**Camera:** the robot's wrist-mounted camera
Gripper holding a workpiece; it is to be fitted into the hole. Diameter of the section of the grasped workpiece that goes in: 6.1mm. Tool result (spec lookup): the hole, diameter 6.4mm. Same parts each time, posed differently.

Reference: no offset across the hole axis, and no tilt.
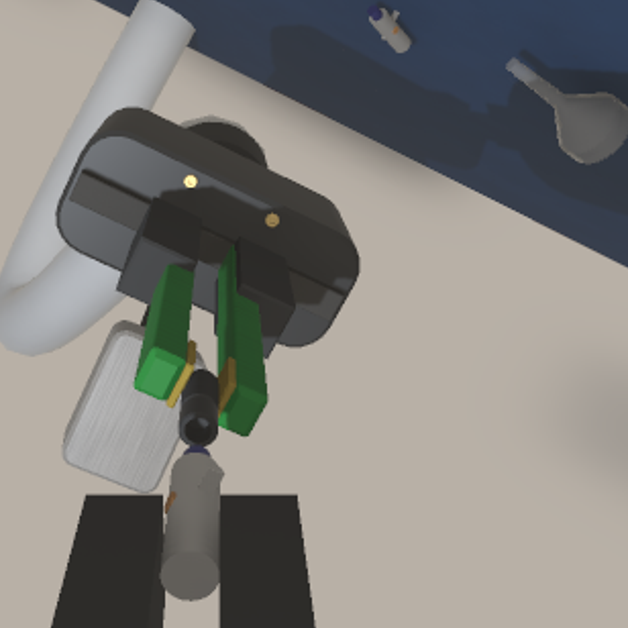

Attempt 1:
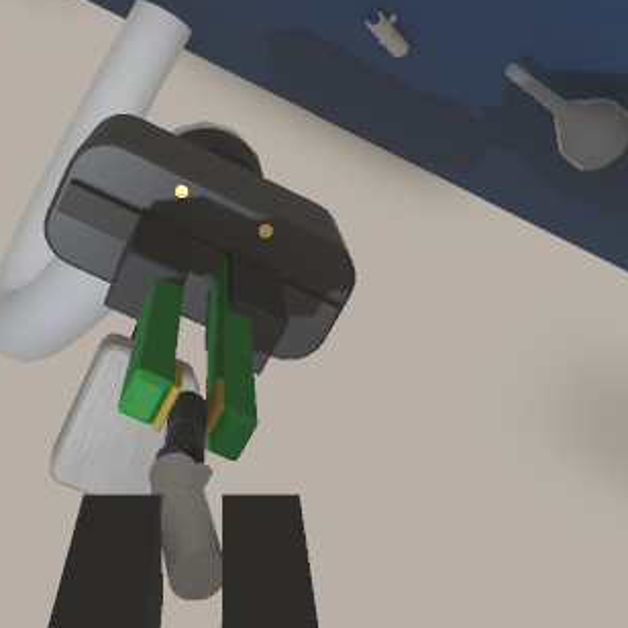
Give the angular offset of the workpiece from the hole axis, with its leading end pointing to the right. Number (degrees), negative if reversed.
-11
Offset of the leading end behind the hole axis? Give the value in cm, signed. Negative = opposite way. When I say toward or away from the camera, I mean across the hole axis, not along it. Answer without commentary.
-0.2
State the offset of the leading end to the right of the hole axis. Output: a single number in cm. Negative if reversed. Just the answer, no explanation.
-0.3
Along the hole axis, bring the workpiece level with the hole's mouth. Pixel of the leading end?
(170, 449)

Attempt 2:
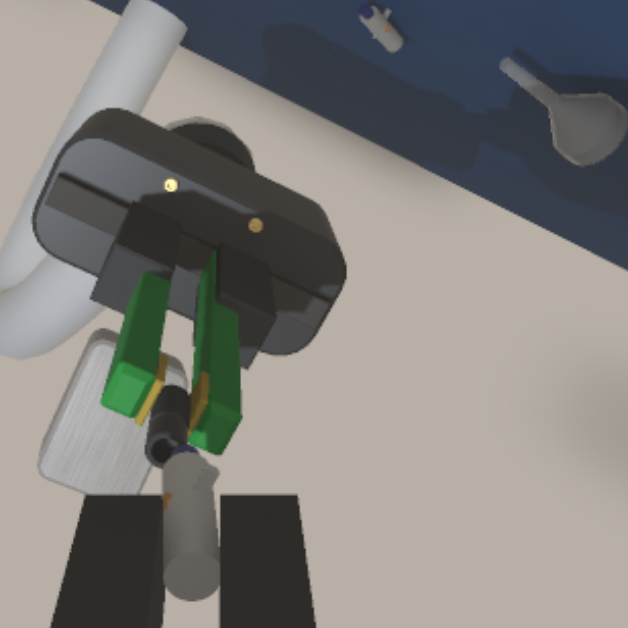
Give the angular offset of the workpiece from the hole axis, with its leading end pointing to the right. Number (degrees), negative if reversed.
-4
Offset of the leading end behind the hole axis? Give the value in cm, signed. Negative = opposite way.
0.0
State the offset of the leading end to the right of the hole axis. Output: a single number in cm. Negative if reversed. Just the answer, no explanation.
0.4
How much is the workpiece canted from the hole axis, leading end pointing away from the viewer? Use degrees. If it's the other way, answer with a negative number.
0
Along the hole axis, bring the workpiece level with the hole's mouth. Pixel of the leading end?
(185, 454)

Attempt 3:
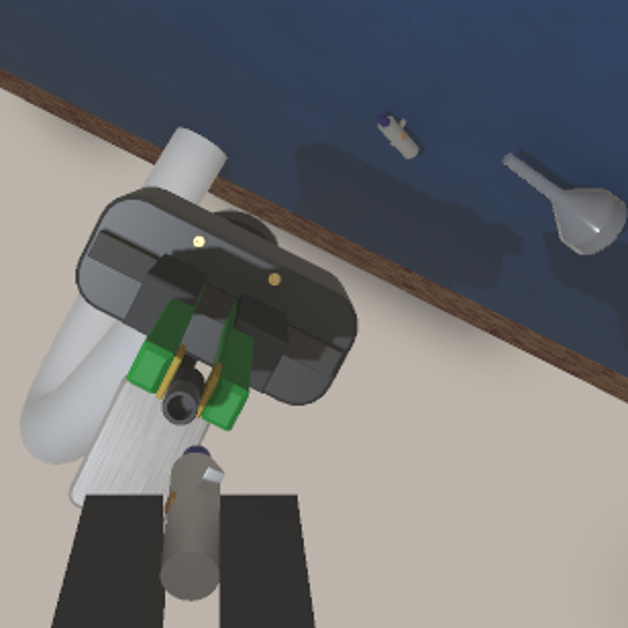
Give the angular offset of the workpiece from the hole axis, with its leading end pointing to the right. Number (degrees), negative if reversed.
-6
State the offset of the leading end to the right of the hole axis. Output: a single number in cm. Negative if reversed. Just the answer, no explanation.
0.7
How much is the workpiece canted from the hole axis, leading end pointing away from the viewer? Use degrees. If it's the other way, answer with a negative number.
-9
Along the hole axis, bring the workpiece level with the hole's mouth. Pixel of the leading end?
(206, 413)

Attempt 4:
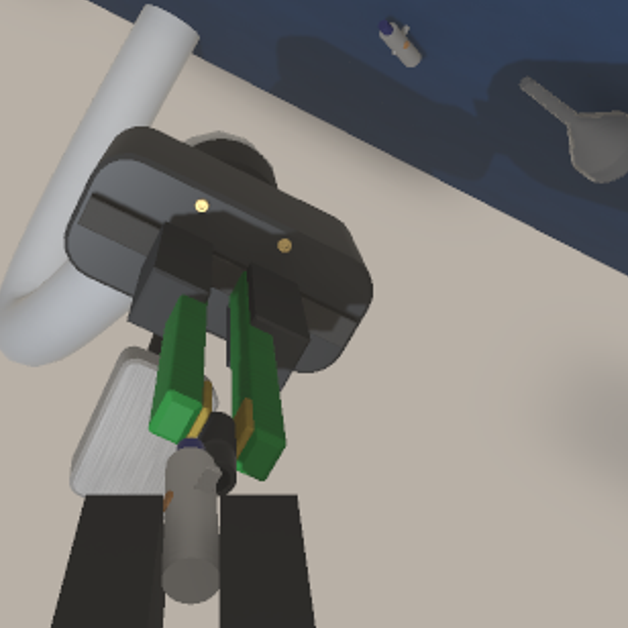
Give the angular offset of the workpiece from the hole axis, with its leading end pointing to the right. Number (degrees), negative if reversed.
-3
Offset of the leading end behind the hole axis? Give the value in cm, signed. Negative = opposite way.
-0.9
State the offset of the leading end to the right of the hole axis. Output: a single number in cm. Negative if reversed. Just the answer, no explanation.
-0.6
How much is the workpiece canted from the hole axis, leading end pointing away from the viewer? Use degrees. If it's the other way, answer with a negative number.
-5
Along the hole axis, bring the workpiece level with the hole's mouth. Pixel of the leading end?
(190, 441)

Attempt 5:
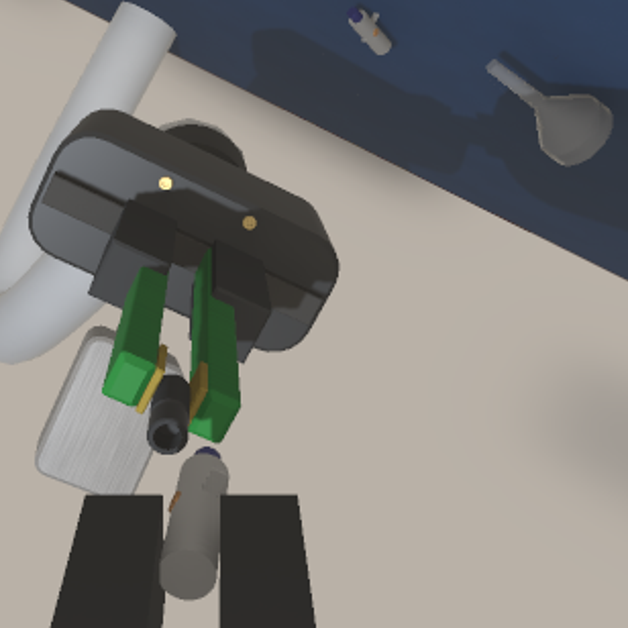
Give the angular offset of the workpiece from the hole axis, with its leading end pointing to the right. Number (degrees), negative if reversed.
5
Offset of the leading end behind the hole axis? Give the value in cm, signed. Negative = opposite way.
0.2
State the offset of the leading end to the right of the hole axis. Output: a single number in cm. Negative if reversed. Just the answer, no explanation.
0.9
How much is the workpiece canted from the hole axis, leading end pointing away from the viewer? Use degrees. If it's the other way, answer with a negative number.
0
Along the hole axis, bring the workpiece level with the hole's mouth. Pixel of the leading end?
(207, 446)

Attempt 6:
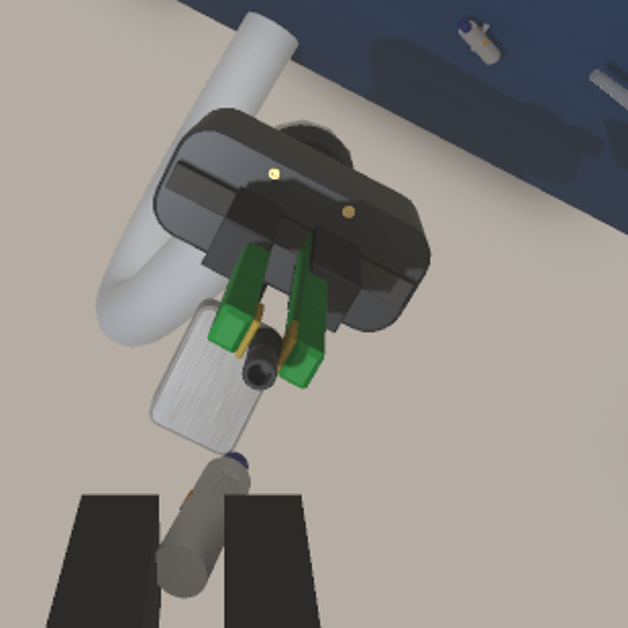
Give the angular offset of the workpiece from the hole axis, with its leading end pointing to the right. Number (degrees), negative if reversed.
8
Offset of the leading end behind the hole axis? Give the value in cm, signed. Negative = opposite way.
0.1
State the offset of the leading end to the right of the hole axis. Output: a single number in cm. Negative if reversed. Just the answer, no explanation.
-0.1
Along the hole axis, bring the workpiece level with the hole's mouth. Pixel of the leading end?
(254, 375)

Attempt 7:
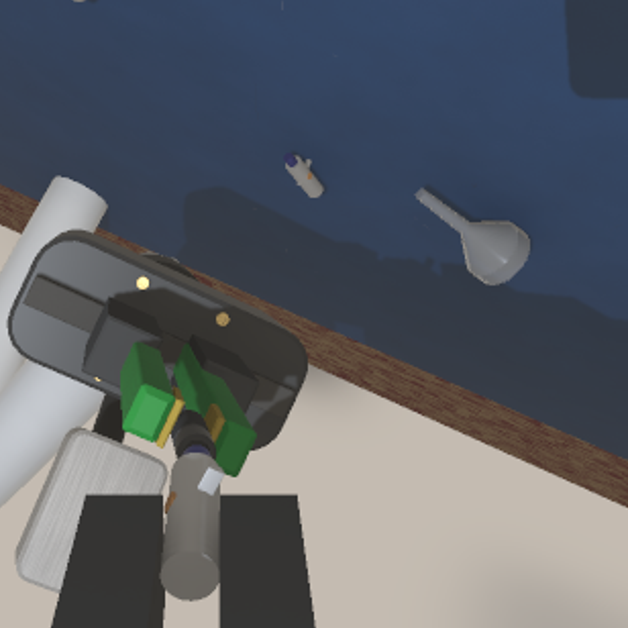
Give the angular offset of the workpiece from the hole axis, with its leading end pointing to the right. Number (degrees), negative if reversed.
11
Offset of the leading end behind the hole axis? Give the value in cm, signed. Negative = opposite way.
-0.3
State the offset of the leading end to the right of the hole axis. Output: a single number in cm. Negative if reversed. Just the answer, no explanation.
0.0
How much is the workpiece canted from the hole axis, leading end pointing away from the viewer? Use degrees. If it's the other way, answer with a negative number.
-12
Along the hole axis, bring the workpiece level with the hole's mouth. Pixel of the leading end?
(192, 442)
